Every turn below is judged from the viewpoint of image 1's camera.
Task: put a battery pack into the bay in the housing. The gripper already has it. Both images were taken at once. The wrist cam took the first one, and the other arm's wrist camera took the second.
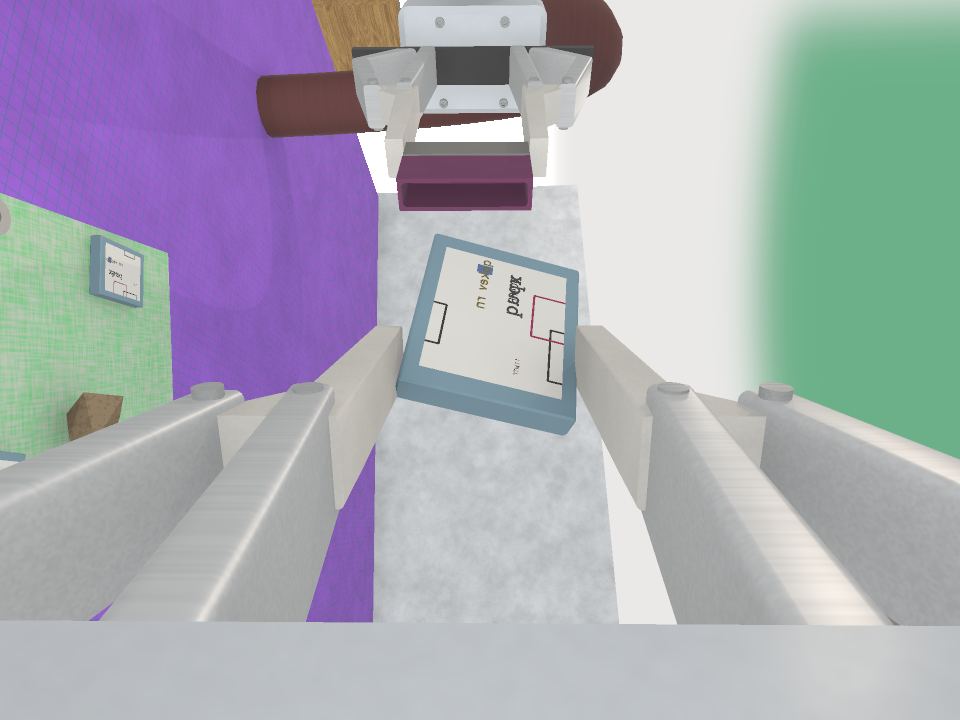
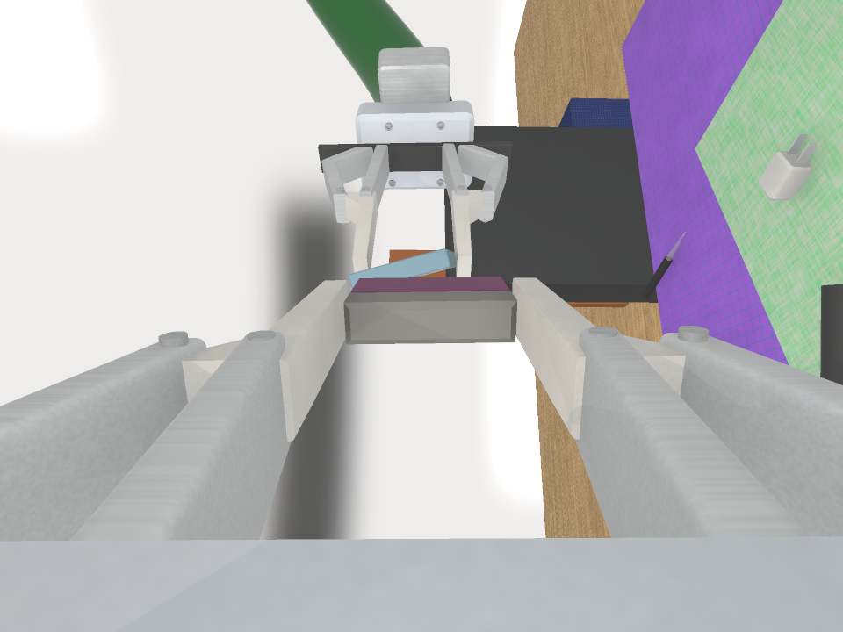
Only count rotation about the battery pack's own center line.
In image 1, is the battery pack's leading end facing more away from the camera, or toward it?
Away
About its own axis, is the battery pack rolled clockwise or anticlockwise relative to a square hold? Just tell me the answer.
Clockwise
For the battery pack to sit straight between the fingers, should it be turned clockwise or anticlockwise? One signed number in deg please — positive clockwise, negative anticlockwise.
-14
